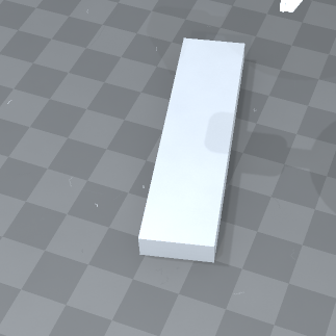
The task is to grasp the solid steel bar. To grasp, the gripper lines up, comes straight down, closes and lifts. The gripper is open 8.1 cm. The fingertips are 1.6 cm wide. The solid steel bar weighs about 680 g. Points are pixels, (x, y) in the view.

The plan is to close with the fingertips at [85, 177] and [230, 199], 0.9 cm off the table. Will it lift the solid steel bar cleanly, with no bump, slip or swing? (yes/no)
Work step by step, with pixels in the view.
Way in: clear.
The fingers overlap it by 0.5 cm from their tips.
Width at the pads: 3.9 cm
Once gripped, the pads press on it head-on.
Weight: about 680 g
Center of mass: [197, 138], 4.1 cm horizontally from the middle of where it's gripped
That's more twist than the pads can resist.
Answer: no
